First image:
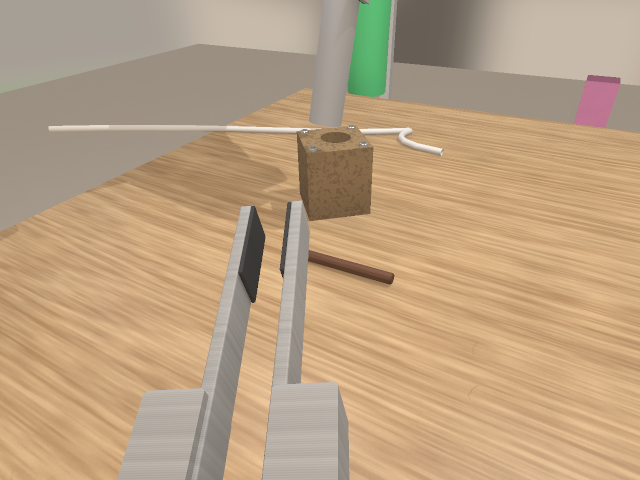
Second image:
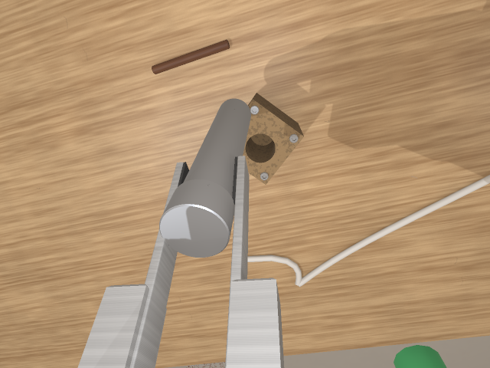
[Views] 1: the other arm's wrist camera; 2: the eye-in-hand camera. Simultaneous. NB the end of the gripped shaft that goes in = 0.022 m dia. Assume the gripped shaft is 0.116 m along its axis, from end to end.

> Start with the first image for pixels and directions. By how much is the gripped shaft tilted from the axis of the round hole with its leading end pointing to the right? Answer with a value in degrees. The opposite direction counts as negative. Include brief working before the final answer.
Leading end at (325, 123)
50 mm back along its center line: (336, 42)
If it were straight, that would be at (323, 42)
The difference has a component of 12.2 px to the right
At about 1.63 px/mm, that's 12.2 / 1.63 = 7.5 mm
Its back end leans asin(7.5 / 50) = 9° that way, so its leading end points to the left
Answer: -9
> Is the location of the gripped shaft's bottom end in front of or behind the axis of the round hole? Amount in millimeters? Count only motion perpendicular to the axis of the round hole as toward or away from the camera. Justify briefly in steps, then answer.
The first image: leading end at (325, 123), round hole at (335, 137)
The second image: leading end at (234, 114), round hole at (260, 148)
Let g be the gap along the axis, d the offset away from the first image's camera, and s the offset to the right in the first image
s ≈ -7.4 mm
In the first image it looks 9.3 mm out along the axis: 0.94 g + 0.35 d = 9.3
In the second image it looks -20.2 mm across the axis (right is positive): 0.76 d - 0.64 s = -20.2
Solving: g = 22.1 mm, d = -32.8 mm
Answer: in front, 32.8 mm
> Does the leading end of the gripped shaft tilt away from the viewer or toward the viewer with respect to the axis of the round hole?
toward
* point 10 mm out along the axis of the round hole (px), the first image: (335, 124)
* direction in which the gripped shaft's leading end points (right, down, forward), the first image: [-0.13, 0.89, 0.43]
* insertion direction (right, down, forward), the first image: [0.02, 0.83, 0.55]
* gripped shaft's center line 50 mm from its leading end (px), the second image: (223, 148)
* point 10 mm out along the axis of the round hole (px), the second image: (259, 152)
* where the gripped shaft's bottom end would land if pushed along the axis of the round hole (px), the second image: (238, 110)
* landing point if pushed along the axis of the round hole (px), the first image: (325, 154)
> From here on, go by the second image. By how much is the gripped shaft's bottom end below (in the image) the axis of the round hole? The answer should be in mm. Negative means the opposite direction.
-28.9
